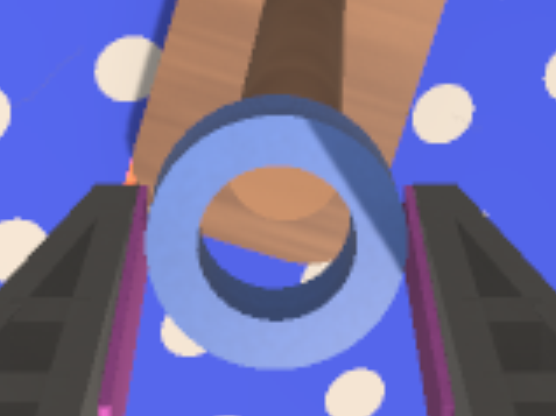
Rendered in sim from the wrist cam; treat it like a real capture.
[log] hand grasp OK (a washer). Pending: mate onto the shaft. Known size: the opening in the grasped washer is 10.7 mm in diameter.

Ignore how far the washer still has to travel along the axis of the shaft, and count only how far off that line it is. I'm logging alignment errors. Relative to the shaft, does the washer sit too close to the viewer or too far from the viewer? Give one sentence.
It sits too close to the viewer.
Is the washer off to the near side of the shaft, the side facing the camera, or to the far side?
near
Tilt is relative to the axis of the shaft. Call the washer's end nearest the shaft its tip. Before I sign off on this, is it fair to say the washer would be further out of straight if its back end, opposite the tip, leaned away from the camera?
No
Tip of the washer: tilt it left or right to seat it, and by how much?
Right by 5°
